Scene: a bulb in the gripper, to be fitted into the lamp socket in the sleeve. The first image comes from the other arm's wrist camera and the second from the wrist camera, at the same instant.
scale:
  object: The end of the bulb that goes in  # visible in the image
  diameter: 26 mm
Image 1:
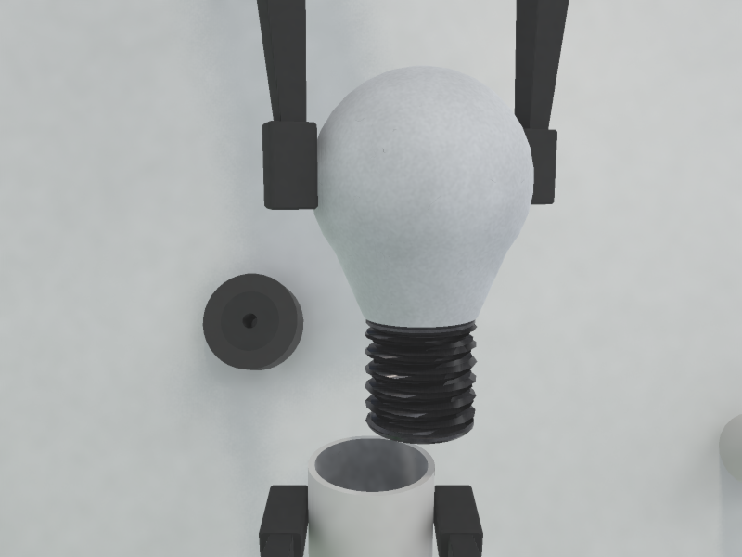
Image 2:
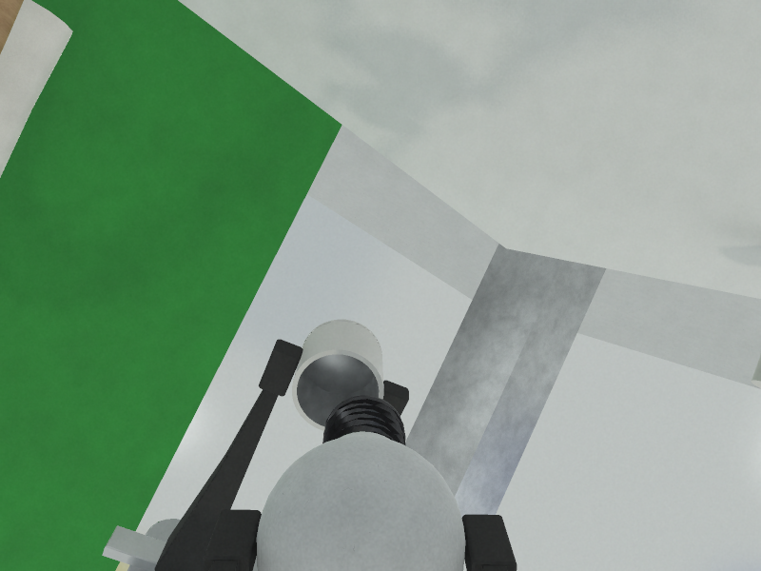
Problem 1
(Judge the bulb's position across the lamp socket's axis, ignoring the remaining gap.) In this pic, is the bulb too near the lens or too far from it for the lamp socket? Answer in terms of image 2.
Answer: Too far
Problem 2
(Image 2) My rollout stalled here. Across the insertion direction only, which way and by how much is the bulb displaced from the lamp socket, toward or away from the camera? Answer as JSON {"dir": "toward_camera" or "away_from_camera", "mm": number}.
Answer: {"dir": "away_from_camera", "mm": 7.0}
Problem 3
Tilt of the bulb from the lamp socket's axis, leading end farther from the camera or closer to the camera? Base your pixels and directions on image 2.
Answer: Farther
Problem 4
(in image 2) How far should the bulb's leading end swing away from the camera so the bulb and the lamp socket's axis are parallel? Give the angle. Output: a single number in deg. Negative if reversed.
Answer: -2.4
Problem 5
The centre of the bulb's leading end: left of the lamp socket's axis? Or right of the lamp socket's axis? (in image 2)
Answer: Right
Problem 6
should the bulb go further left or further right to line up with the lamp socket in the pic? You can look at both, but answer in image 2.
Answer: further left
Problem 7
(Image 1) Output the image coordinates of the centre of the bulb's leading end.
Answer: (420, 423)
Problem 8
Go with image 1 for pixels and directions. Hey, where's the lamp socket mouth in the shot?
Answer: (371, 462)
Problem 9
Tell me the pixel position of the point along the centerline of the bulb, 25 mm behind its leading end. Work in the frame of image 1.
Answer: (420, 319)
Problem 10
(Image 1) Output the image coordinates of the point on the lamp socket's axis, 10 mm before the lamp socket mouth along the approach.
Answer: (371, 424)
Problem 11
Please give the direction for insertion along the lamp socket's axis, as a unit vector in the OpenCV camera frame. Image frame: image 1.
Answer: [-0.01, 0.98, 0.18]
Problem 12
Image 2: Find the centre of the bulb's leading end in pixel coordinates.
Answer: (364, 430)
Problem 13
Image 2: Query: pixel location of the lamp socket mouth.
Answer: (337, 392)
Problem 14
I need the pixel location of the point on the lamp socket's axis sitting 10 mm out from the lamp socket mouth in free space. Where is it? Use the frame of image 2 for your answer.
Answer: (336, 406)
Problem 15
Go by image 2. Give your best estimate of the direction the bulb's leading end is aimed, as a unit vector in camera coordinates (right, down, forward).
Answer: [-0.01, -0.25, 0.97]
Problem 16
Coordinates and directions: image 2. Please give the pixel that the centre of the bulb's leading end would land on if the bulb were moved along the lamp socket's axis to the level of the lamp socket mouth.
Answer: (365, 412)
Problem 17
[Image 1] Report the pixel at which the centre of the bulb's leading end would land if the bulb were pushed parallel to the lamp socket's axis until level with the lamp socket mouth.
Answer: (419, 470)
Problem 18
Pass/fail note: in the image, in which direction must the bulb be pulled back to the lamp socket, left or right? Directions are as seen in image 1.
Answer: Left
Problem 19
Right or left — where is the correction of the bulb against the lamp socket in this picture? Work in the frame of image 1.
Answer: Left
